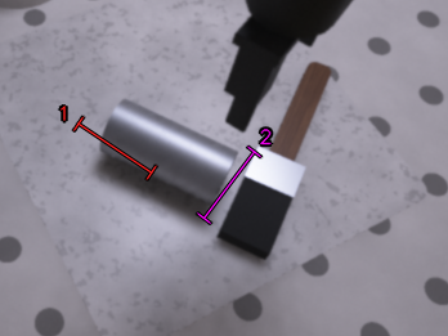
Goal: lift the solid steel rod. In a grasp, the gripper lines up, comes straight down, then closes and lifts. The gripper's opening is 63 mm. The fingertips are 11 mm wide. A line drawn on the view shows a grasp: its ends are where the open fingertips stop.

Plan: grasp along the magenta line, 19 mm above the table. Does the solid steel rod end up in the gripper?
No
